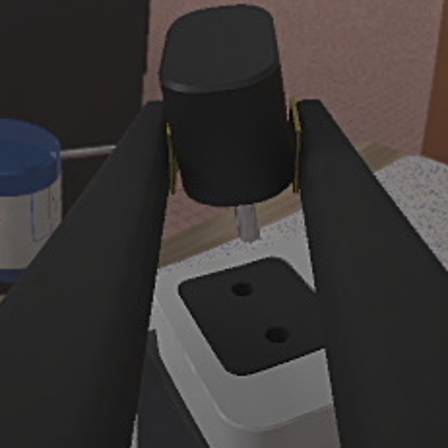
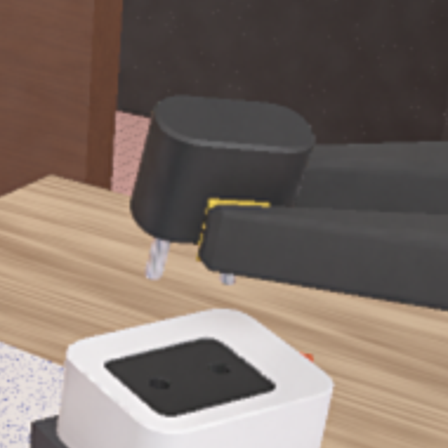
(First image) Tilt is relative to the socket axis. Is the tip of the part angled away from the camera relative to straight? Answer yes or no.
yes
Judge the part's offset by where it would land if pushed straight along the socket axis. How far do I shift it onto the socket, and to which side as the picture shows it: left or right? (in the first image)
1.8 mm to the right
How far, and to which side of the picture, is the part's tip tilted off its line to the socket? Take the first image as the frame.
6.3° to the right
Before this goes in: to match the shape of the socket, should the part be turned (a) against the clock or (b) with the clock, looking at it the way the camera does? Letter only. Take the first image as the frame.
a
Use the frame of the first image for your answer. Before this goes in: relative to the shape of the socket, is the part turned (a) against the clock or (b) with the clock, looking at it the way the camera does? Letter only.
b
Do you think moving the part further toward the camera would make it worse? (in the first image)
No
